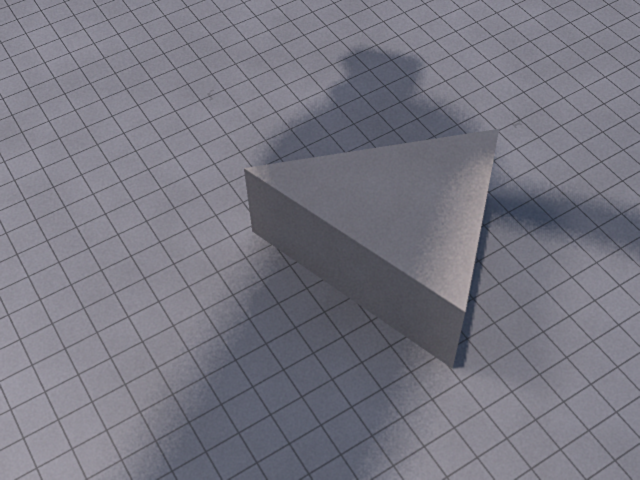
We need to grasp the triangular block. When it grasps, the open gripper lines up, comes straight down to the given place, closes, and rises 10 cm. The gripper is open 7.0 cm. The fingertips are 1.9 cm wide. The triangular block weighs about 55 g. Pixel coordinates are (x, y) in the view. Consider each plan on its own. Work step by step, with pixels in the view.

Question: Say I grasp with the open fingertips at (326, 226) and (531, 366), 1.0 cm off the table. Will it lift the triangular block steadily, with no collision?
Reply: Way in: a finger hits the triangular block at (333, 156).
Answer: No.

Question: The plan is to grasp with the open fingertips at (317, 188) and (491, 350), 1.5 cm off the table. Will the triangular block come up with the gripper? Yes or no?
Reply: Way in: a finger hits the triangular block at (278, 162).
Answer: No

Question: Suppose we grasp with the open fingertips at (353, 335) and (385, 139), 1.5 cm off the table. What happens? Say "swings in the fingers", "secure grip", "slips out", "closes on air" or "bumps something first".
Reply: Way in: clear.
The fingers overlap it by 1.4 cm from their tips.
Width at the pads: 4.3 cm
Once gripped, the pads press on it about 25° from head-on.
Weight: about 55 g
Center of mass: (398, 230), 0.7 cm horizontally from the middle of where it's gripped
The pads can hold that.
Answer: secure grip

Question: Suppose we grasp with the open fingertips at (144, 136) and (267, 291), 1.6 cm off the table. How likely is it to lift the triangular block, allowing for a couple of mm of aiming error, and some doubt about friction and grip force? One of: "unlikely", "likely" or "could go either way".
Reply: Way in: clear.
Between the pads: nothing. They close 0.4 cm to the side of it.
Answer: unlikely
